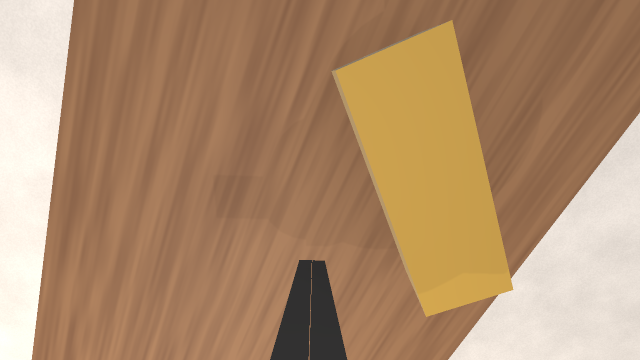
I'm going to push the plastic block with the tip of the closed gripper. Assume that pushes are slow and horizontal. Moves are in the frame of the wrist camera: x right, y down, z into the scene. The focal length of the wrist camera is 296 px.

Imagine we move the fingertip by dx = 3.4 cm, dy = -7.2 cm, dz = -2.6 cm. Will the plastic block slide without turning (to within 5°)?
No
